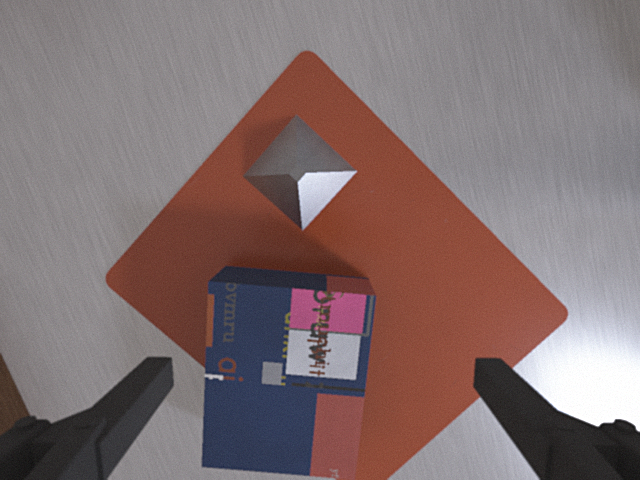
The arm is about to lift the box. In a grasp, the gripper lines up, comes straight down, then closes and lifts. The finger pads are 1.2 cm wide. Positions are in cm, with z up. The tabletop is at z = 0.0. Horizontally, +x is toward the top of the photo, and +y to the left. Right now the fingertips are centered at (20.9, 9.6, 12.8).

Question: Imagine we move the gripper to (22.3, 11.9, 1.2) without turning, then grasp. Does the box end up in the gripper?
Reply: No.
